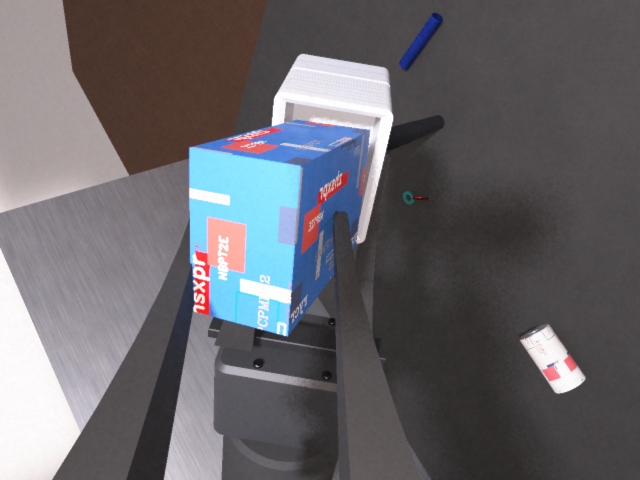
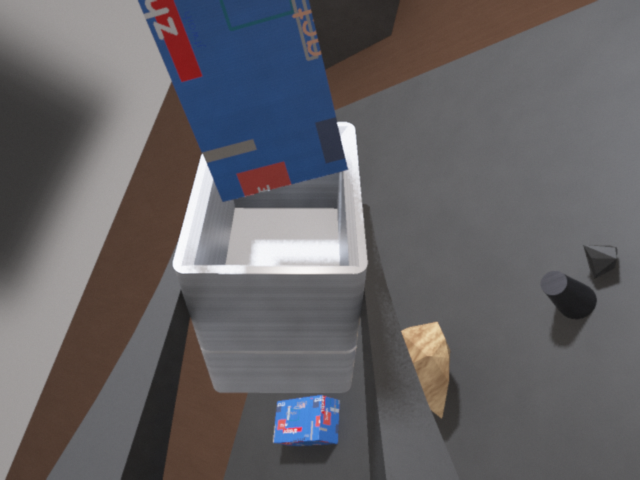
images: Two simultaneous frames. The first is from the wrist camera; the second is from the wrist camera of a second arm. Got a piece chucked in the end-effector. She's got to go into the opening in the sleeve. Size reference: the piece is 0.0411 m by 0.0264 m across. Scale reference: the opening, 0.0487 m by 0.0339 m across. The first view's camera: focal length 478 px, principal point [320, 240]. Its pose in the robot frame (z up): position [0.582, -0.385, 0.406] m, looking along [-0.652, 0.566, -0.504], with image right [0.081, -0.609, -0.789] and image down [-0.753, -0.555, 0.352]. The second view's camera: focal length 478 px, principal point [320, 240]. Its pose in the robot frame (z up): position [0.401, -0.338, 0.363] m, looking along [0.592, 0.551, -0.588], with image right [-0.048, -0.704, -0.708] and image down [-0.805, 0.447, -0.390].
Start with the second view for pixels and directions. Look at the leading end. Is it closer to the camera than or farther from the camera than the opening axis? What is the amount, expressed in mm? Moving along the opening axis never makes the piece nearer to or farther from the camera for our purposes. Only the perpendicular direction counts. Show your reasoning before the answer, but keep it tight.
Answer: The second view: leading end at [284, 146], opening at [277, 185]
The first view: leading end at [327, 183], opening at [323, 174]
Let g be the gap along the axis, d the offset away from the second view's camera, and s the offset to the right in the second view
s ≈ 2.2 mm
In the second view it looks 9.2 mm out along the axis: 0.76 g + 0.65 d - 0.01 s = 9.2
In the first view it looks 2.8 mm out along the axis: 0.45 g - 0.89 d - 0.12 s = 2.8
Solving: g = 10.5 mm, d = 1.9 mm
Answer: farther, 1.9 mm

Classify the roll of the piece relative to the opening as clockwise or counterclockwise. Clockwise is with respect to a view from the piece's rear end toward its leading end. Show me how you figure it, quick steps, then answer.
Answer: Across its leading end, its midline runs from [230, 160] to [338, 131]
Matched to the opening, that would run from [231, 157] to [338, 133]
So it's rolled about 5° counterclockwise
Answer: counterclockwise

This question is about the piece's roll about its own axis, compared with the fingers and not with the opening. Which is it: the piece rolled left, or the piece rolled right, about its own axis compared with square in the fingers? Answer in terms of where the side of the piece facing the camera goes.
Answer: left

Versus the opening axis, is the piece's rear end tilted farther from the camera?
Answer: yes

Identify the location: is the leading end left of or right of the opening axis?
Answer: right

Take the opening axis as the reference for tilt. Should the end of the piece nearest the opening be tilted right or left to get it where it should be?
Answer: left

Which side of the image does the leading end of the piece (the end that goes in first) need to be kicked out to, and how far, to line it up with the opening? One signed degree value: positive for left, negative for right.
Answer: 13°
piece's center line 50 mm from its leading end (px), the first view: [270, 224]
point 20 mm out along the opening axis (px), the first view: [318, 200]
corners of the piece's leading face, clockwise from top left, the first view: [296, 119], [370, 129], [356, 244], [288, 230]
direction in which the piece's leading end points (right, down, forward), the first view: [0.31, -0.32, 0.90]
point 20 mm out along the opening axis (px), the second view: [272, 115]
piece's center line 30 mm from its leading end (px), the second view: [242, 11]
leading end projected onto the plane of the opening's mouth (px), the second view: [285, 180]
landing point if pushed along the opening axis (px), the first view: [329, 170]

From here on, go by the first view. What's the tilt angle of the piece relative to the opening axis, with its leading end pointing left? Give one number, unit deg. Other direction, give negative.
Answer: -15

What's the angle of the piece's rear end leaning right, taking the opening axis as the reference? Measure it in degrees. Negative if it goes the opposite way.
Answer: -15

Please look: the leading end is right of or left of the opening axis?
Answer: right

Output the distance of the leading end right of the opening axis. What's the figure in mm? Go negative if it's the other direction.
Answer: +2.0
